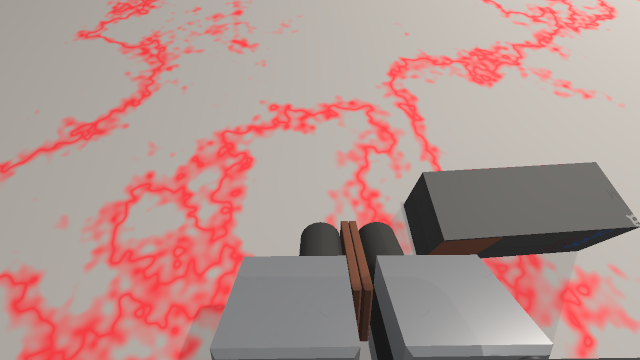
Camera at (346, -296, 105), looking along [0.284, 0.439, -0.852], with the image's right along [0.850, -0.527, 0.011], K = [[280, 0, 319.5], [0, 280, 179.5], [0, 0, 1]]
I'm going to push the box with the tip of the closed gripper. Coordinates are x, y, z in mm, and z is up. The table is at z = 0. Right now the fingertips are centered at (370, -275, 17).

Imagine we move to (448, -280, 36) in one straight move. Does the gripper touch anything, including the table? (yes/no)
yes

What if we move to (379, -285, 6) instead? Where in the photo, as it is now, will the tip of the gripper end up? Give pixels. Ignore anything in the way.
(381, 265)
